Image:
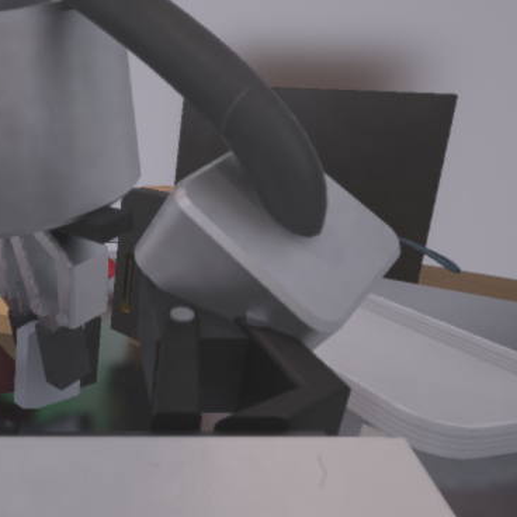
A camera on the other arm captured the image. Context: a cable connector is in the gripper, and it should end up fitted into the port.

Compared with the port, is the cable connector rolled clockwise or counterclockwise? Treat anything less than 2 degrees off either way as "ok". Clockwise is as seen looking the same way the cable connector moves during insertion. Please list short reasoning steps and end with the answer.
Across its leading end, its midline runs from [93, 381] to [98, 315]
Matched to the port, that would run from [93, 381] to [98, 315]
So it's rolled about 0°
Final answer: ok

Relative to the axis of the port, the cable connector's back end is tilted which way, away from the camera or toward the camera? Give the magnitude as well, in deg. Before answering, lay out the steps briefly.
If it were straight, the cable connector would be seen about 50° from end-on
It's seen about 50° from end-on
Its back end leans 50 - 50 = 0°
Final answer: 0 degrees

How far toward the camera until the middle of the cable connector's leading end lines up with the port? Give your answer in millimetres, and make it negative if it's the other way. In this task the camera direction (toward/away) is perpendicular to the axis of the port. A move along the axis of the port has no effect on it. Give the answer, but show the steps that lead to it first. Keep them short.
Leading end at [95, 348], port at [127, 282]
Gap along the axis ≈ 43.2 mm
Pushed straight in, it lands at [165, 329]
Its miss has a component of 25.8 px toward the camera
Scale that way ≈ 1.51 px/mm
Offset = 25.8 / 1.51 = 17.1 mm
Final answer: -17.1

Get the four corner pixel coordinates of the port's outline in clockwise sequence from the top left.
[126, 251], [134, 253], [129, 313], [121, 310]

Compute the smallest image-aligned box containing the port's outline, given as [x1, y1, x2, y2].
[121, 251, 134, 313]

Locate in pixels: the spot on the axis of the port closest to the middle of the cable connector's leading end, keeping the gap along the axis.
[58, 295]
